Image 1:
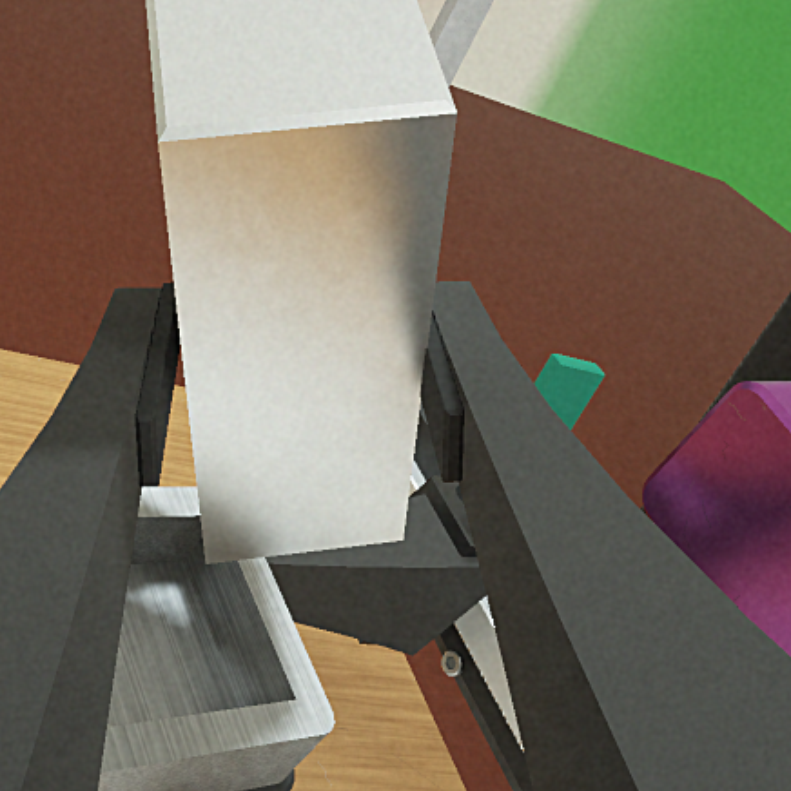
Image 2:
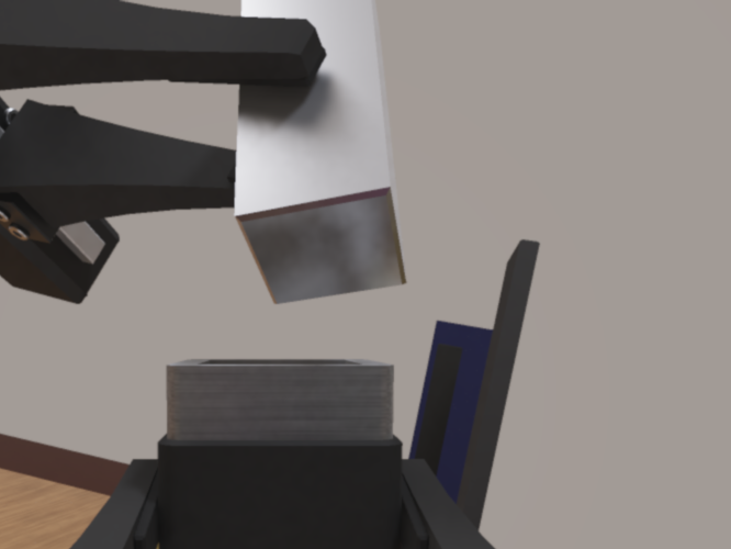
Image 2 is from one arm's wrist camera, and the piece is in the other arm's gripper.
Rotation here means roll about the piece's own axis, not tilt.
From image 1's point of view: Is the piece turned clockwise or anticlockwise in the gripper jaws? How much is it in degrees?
Anticlockwise, 6°

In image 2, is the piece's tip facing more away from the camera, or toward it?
Toward

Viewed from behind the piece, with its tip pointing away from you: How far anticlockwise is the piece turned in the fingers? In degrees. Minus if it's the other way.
6

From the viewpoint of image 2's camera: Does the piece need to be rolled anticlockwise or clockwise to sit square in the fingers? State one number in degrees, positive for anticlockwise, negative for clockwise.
6
